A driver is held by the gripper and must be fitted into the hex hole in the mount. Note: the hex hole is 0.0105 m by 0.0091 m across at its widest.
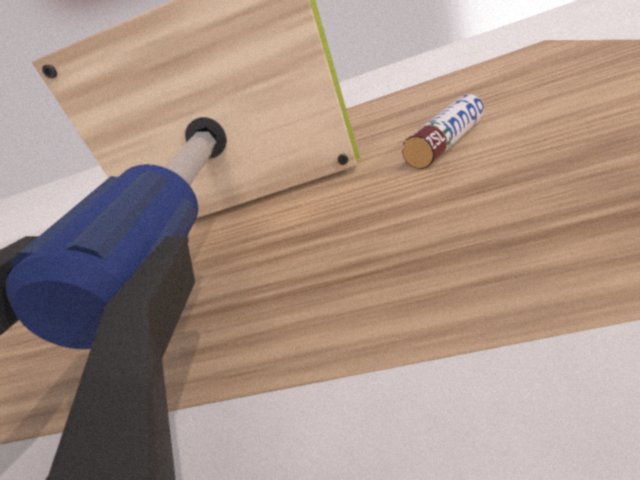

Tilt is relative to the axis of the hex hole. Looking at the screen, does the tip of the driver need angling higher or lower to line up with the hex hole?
Lower
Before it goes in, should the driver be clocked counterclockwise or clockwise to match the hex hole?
counterclockwise
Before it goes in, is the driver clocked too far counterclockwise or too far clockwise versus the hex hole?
clockwise
